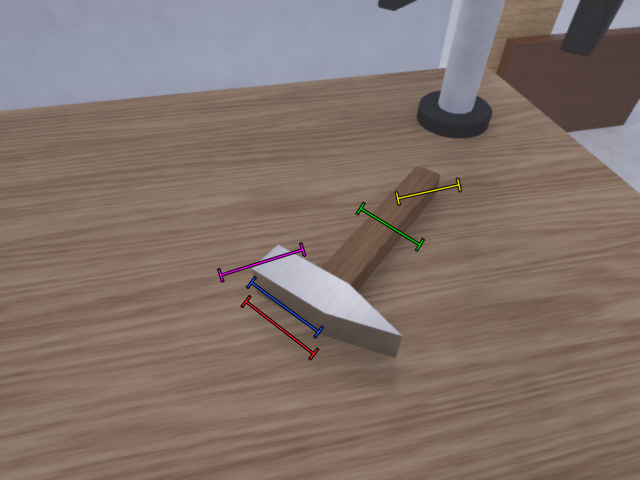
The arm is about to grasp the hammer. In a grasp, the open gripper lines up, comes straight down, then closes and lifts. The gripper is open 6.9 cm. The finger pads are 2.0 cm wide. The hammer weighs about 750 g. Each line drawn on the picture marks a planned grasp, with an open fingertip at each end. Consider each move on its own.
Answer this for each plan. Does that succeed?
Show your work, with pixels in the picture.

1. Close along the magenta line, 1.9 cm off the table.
Open fingertips: (220, 275) and (302, 249)
Way in: clear.
The fingers overlap it by 1.2 cm from their tips.
They meet a corner or a slope.
That's too steep for friction to hold.
Answer: No.

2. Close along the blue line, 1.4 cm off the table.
Open fingertips: (251, 282) and (318, 332)
Way in: a finger hits the hammer at (325, 313).
Answer: No.
